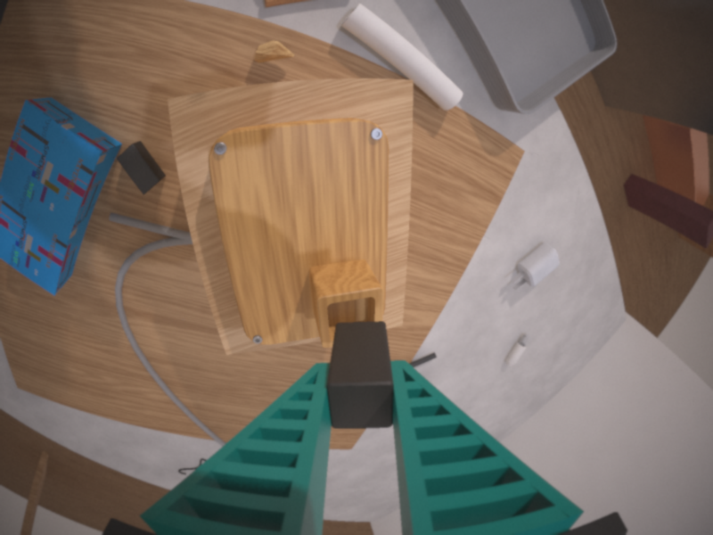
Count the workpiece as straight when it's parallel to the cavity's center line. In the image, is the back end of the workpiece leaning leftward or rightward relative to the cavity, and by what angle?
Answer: Leftward, 12°

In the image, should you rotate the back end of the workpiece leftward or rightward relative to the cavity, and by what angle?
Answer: Rightward, 12°

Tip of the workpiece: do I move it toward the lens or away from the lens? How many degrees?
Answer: Toward the lens, 15°
